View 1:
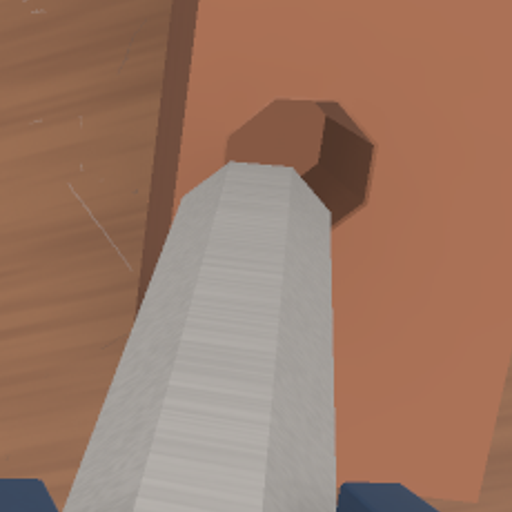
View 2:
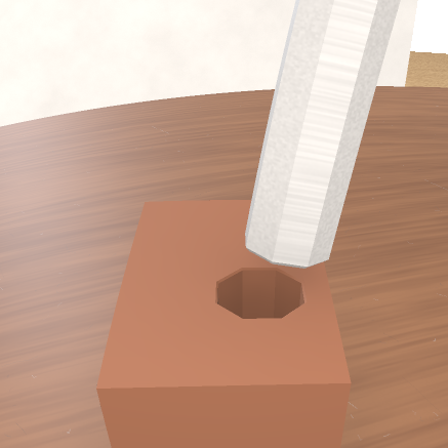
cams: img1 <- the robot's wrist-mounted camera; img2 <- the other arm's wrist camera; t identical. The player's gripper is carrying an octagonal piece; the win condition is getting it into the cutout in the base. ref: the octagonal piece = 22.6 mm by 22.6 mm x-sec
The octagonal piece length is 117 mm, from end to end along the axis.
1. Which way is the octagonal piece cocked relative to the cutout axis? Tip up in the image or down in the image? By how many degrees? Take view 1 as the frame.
Up, 5 degrees

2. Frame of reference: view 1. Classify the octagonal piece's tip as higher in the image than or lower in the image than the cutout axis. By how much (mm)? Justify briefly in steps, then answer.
Tip at (250, 229), cutout at (296, 170)
Gap along the axis ≈ 7.7 mm
Pushed straight in, it lands at (245, 220)
Its miss has a component of 51.9 px down in the image
Scale that way ≈ 5.89 px/mm
Offset = 51.9 / 5.89 = 8.8 mm
So: Lower, 8.8 mm

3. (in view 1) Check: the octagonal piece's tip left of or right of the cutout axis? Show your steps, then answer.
Tip at (250, 229), cutout at (296, 170)
Gap along the axis ≈ 7.7 mm
Pushed straight in, it lands at (245, 220)
Its miss has a component of 44.9 px left
Scale that way ≈ 6.26 px/mm
Offset = 44.9 / 6.26 = 7.2 mm
So: Left
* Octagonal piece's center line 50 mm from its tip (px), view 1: (230, 344)
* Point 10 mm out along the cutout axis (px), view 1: (306, 180)
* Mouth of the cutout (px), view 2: (260, 291)
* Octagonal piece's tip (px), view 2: (285, 249)
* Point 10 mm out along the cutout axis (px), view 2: (261, 259)
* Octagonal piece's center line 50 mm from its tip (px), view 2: (328, 71)
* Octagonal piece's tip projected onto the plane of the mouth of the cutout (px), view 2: (284, 273)
